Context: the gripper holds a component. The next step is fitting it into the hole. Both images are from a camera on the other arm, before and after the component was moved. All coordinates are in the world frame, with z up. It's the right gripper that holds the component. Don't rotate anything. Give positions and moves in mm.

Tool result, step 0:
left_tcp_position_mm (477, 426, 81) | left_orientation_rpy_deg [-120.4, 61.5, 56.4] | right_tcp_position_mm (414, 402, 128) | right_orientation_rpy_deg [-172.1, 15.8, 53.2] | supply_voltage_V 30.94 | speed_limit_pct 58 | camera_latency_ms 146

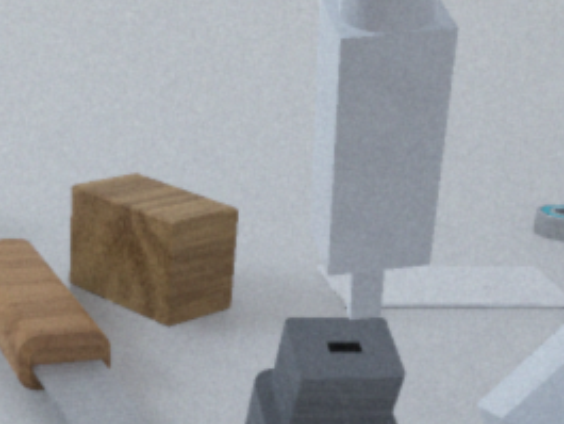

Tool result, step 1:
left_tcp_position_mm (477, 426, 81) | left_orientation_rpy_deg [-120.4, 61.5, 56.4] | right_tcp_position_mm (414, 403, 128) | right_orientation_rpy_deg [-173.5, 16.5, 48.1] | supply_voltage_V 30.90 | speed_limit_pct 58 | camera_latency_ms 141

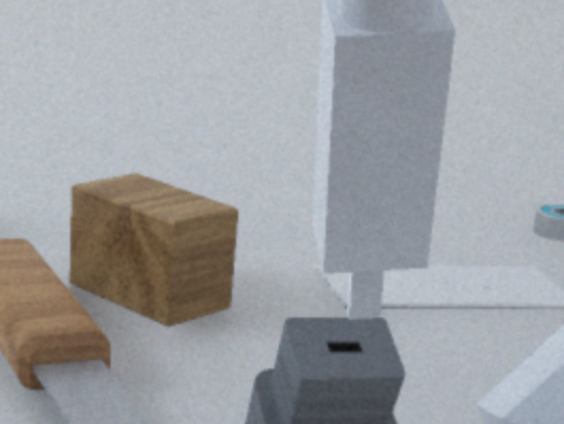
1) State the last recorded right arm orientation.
[-173.5, 16.5, 48.1]
